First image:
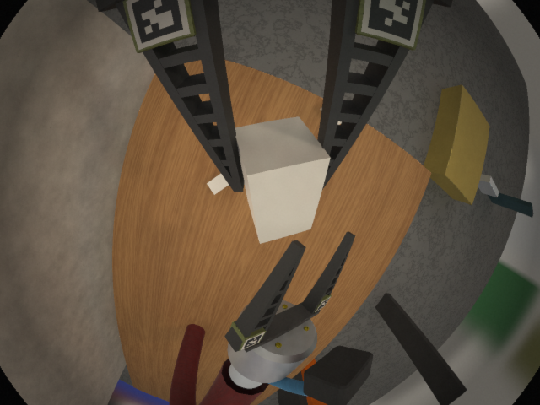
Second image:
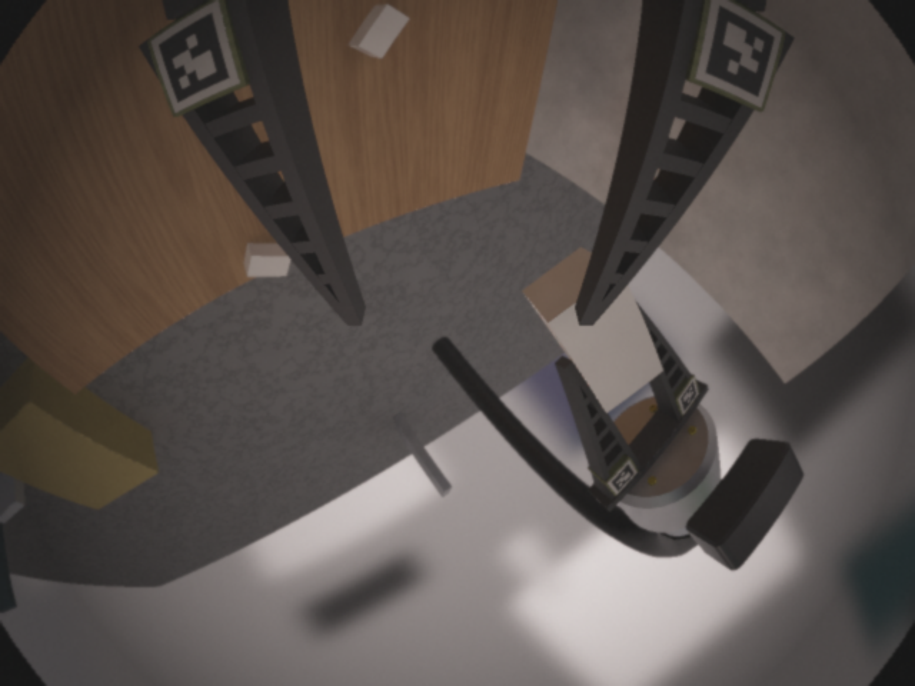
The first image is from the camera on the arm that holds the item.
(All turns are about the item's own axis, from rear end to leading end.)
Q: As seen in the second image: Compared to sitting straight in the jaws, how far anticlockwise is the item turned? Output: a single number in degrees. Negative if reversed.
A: -17.5

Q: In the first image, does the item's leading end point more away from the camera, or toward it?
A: Away

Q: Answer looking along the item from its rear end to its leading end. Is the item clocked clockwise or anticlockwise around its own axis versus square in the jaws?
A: Anticlockwise

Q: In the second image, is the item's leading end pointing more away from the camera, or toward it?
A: Toward
